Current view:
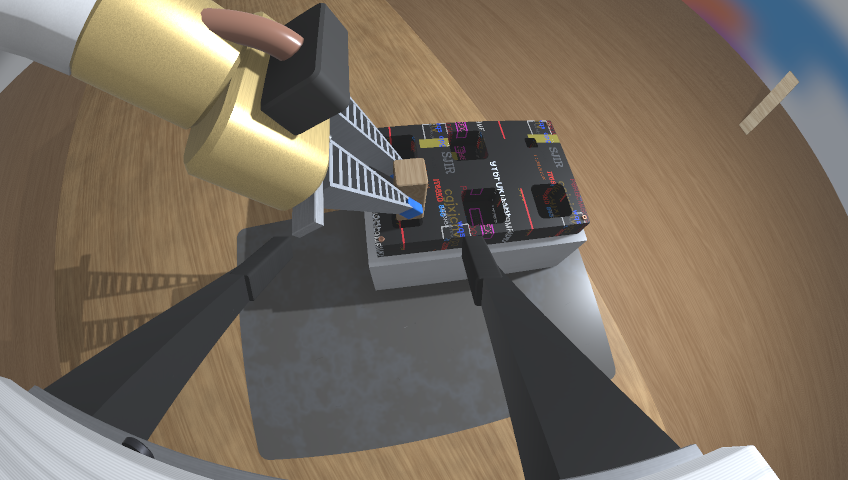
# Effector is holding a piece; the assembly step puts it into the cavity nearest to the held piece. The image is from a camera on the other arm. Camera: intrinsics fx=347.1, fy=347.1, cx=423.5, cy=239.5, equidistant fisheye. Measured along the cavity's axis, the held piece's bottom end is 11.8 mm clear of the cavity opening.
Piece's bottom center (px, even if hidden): (408, 207)
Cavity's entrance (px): (406, 213)
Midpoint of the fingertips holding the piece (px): (412, 194)
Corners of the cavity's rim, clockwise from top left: (389, 202), (419, 199), (423, 225), (392, 229)
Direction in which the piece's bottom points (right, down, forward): [-0.06, 0.39, 0.92]
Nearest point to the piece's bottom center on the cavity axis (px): (406, 207)
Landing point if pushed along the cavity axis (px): (408, 214)
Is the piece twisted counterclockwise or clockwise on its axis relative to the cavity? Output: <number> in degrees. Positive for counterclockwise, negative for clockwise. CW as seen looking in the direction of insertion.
0
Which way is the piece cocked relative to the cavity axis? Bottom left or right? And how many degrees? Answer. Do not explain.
0°
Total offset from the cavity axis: 2 mm
